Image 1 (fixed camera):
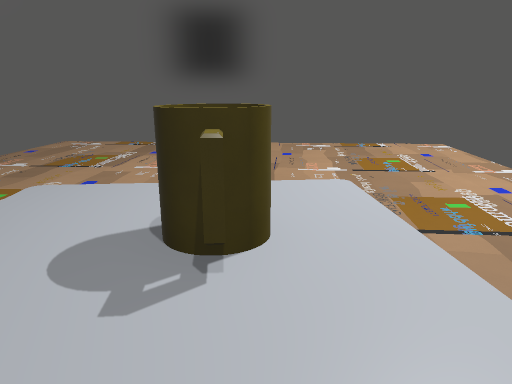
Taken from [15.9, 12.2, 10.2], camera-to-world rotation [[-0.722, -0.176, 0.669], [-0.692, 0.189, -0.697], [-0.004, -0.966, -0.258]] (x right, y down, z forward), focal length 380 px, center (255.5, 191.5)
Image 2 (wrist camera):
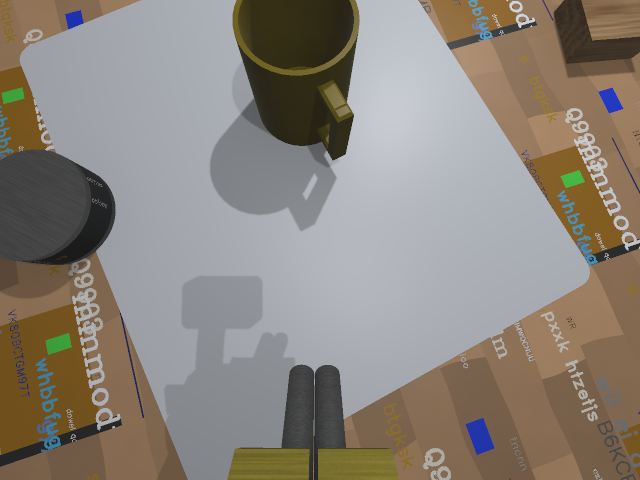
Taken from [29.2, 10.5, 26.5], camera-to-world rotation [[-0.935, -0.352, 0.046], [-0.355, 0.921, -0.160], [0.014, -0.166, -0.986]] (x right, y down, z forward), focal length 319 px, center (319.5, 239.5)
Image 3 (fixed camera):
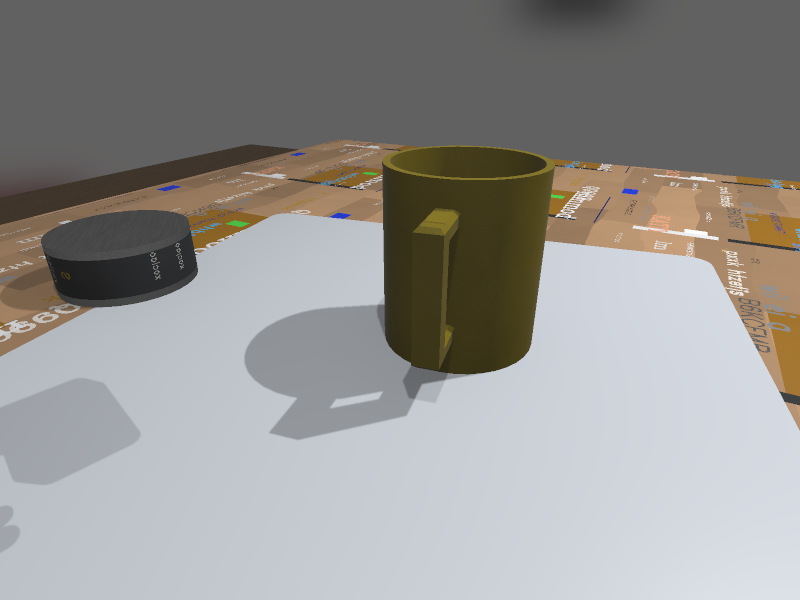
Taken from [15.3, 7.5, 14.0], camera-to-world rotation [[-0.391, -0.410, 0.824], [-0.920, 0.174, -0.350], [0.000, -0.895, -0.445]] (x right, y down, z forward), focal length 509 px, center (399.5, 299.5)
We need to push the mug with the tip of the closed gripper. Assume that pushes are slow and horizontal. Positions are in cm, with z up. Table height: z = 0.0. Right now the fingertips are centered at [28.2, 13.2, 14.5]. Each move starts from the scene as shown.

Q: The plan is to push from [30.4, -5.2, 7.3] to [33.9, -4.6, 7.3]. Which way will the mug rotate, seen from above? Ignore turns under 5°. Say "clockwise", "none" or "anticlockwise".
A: none

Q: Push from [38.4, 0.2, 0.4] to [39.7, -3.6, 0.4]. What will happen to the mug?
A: It slides, and turns clockwise by about 20° (seen from above).

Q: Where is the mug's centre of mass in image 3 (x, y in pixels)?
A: [458, 269]
